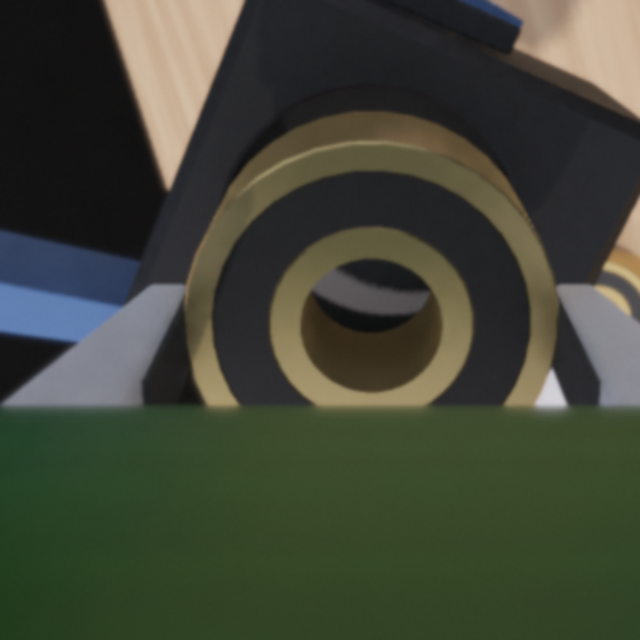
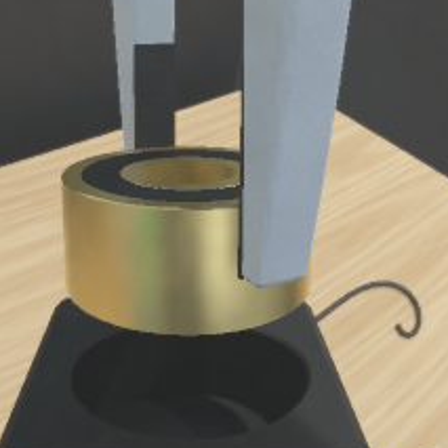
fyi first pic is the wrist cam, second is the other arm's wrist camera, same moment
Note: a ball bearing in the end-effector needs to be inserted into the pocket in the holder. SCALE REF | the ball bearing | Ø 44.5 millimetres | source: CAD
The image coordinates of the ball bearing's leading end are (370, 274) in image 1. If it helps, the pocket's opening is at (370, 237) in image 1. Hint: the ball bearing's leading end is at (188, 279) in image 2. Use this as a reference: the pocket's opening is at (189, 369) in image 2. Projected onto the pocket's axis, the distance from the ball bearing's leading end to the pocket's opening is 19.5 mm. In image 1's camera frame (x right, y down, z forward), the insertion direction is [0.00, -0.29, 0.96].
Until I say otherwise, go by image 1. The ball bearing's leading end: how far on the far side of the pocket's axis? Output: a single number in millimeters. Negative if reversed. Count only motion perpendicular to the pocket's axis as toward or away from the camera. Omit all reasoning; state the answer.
-0.3
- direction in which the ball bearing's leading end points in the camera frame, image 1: [0.00, -0.29, 0.96]
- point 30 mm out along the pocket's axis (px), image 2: (189, 225)
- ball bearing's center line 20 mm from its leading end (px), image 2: (188, 174)
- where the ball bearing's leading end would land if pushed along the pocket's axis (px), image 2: (188, 370)
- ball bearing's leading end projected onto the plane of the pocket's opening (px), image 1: (370, 235)
